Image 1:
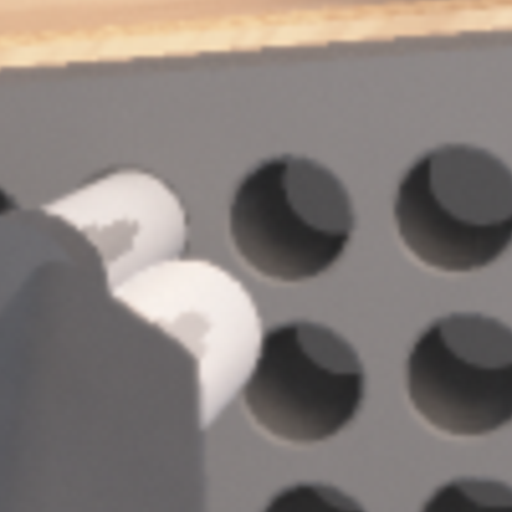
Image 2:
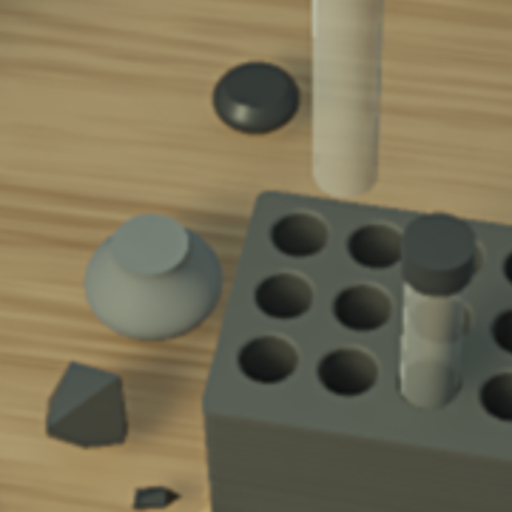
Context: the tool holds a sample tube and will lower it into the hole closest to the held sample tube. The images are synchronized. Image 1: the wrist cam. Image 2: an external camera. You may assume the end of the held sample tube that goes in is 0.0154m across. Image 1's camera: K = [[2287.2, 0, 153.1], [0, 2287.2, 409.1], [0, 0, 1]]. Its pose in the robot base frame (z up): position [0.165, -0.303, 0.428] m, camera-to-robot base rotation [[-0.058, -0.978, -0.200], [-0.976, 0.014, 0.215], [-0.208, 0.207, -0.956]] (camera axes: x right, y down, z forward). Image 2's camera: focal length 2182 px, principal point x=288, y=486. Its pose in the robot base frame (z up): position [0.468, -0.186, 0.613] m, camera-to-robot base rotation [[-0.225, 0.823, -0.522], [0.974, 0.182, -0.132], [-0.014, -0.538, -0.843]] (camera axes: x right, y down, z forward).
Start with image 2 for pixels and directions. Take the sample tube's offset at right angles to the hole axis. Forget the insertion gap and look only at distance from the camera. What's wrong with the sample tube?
Too far from the camera.
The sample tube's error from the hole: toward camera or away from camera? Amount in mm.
Away from camera, 1.5 mm.
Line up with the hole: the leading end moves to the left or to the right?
right
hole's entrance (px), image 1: x=288, y=221
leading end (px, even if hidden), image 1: x=186, y=334
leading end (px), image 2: x=346, y=176
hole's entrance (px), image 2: x=348, y=370
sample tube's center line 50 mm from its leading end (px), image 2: x=348, y=28
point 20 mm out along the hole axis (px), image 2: x=349, y=326
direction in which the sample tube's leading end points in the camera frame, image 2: [0.01, 0.54, 0.84]
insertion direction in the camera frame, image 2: [0.01, 0.54, 0.84]
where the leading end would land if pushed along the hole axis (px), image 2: x=343, y=365
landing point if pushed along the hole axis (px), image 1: x=300, y=230
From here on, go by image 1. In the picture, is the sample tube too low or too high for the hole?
It's too low in the picture.
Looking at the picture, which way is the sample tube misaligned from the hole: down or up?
Down
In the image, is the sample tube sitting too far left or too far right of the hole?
Right
